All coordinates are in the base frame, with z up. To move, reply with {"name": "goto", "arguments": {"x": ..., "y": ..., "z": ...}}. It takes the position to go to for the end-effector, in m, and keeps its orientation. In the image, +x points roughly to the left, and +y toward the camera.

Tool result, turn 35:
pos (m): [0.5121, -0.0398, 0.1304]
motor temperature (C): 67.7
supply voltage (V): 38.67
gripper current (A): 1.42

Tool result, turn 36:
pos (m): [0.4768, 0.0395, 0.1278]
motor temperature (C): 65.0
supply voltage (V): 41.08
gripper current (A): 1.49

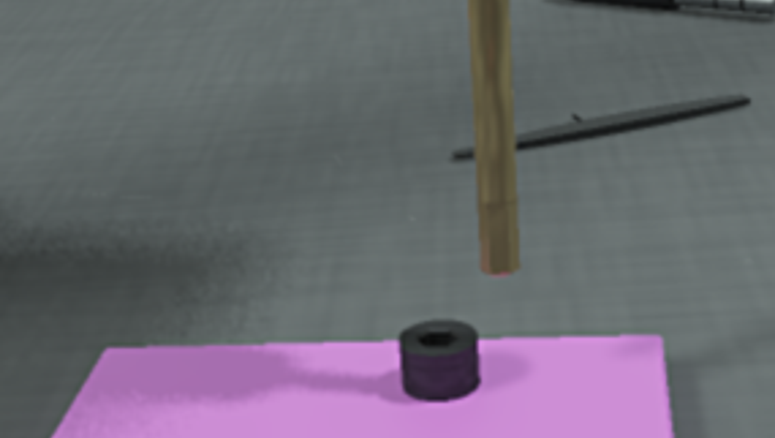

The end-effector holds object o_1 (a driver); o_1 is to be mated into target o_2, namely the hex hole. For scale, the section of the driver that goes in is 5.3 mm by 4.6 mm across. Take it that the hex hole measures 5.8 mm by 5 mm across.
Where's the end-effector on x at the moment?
0.4768 m
